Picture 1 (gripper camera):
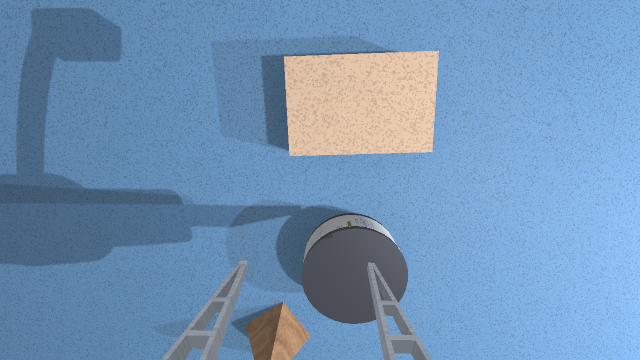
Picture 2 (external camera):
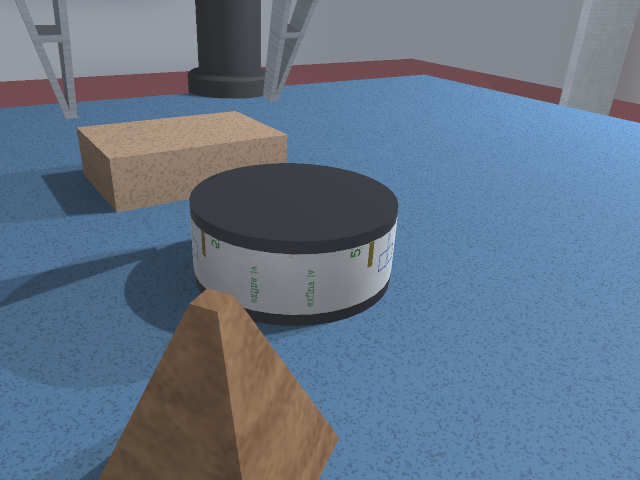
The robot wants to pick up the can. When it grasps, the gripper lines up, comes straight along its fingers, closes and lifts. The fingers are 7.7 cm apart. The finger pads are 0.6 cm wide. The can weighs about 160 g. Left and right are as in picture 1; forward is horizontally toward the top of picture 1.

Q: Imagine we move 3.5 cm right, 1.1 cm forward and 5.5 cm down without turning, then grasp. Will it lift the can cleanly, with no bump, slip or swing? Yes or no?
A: No

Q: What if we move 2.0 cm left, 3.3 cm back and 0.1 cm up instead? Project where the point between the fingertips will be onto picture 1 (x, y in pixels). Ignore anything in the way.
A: [277, 311]

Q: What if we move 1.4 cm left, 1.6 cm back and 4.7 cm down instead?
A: [294, 251]

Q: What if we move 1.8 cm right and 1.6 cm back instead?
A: [335, 288]

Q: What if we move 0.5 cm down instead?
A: [307, 260]

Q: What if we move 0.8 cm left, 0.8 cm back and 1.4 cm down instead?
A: [297, 264]

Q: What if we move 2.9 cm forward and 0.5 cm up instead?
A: [306, 225]

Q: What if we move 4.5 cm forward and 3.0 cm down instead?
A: [309, 186]

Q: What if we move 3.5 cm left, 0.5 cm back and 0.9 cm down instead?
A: [256, 264]
